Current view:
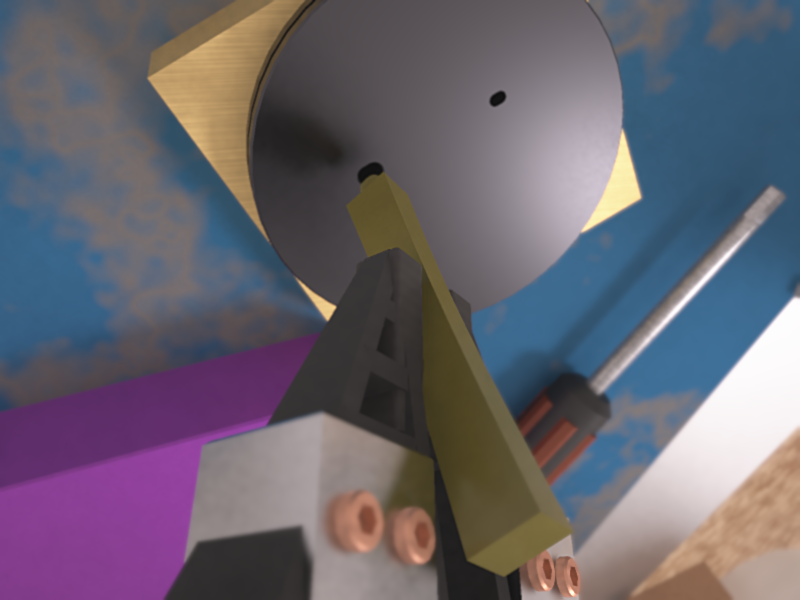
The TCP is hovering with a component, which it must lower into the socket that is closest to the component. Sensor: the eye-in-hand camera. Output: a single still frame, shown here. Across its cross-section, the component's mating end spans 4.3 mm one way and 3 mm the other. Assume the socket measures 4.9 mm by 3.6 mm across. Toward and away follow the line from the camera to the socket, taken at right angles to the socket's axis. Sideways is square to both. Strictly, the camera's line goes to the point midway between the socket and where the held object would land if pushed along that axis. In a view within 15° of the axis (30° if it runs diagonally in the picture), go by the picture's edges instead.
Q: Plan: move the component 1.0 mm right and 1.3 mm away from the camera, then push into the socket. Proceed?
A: Not yet. Swing the component's back end 4° right and 4° toward the camera, pivoting on its tip. Turn it 15° clockwise, as seen from its back end. Then make that move, and slide it straight in.
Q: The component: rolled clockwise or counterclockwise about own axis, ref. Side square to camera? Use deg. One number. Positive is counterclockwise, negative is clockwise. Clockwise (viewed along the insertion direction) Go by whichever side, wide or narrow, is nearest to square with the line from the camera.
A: 22
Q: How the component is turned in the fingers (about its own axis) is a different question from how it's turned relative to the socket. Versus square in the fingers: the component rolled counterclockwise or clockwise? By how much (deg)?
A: Counterclockwise, 1°
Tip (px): (370, 184)
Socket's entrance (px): (370, 174)
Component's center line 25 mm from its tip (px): (405, 267)
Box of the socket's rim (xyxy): [358, 163, 383, 184]
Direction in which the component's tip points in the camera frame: [-0.24, -0.61, 0.75]
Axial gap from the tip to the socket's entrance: 6.2 mm
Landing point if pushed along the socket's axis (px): (362, 171)
